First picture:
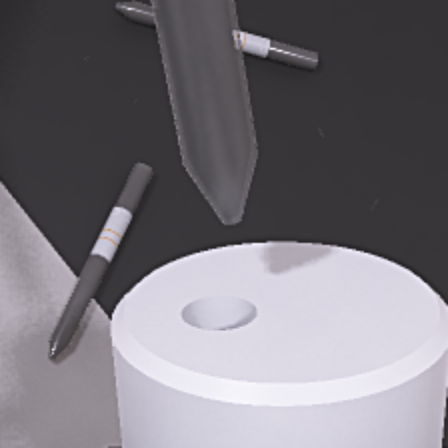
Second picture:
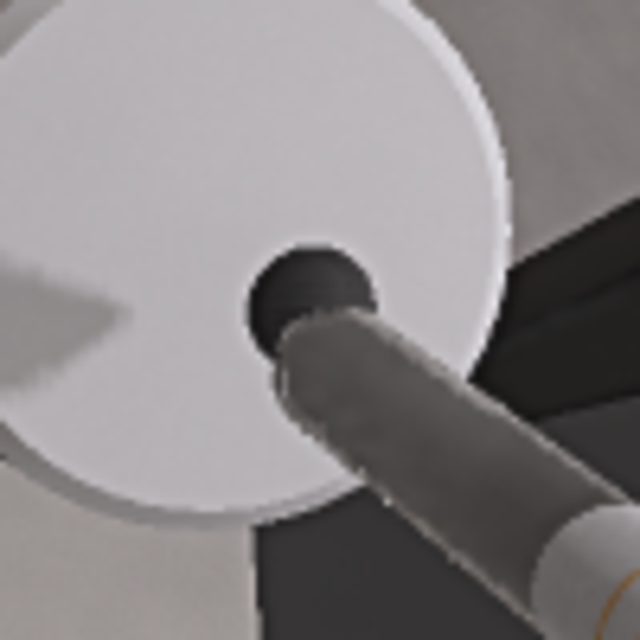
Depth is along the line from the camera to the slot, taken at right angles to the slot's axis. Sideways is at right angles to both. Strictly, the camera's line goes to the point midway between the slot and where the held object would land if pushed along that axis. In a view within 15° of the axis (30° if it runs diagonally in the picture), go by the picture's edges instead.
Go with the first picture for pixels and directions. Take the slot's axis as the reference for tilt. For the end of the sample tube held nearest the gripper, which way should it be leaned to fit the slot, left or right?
right

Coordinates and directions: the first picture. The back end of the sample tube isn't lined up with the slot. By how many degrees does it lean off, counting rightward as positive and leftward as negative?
-8°

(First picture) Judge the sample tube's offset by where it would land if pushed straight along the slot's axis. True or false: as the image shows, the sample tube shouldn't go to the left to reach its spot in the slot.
False

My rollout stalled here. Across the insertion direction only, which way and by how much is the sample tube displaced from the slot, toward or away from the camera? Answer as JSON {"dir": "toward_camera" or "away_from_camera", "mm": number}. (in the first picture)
{"dir": "away_from_camera", "mm": 3.6}
